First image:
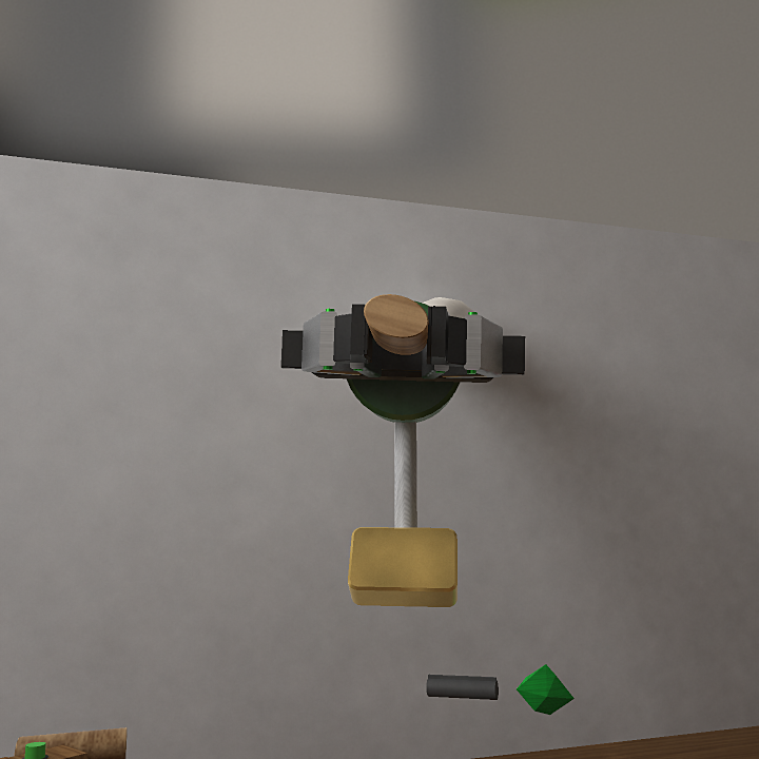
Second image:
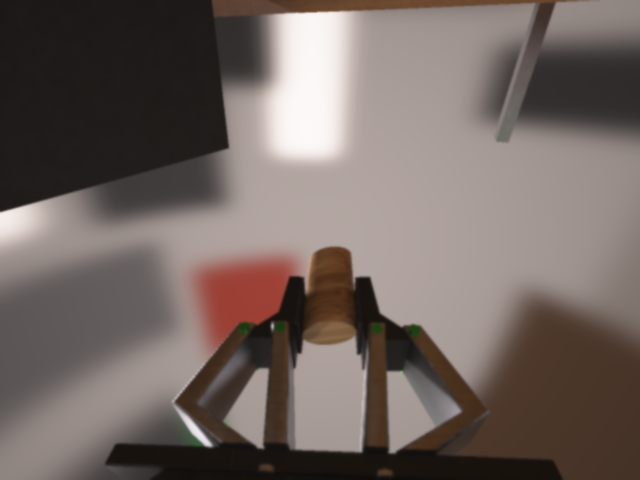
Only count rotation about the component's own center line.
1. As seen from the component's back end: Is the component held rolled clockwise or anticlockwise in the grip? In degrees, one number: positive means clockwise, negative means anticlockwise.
-14

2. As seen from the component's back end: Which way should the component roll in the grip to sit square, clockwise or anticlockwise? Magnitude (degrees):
Clockwise, 14°

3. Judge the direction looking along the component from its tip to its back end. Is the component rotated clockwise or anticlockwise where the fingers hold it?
Clockwise
